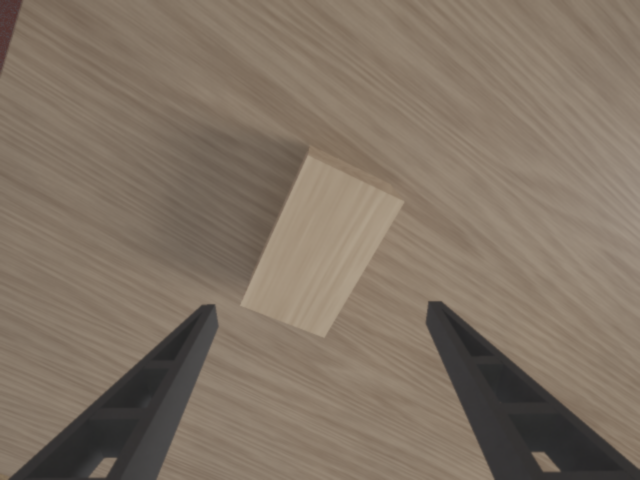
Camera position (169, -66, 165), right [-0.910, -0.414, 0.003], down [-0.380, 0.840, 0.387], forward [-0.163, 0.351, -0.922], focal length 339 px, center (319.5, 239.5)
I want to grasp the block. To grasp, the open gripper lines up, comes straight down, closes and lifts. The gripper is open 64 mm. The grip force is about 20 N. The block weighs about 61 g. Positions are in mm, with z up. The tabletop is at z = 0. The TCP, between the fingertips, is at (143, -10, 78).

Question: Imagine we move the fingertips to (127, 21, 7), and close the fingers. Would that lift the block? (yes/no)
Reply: no

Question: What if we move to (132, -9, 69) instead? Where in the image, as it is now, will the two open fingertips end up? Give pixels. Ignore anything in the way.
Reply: (253, 314) and (443, 311)

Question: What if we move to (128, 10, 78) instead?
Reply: (240, 376) and (432, 374)

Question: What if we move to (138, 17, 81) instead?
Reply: (202, 389) and (397, 387)

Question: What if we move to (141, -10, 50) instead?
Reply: (242, 273) and (409, 271)
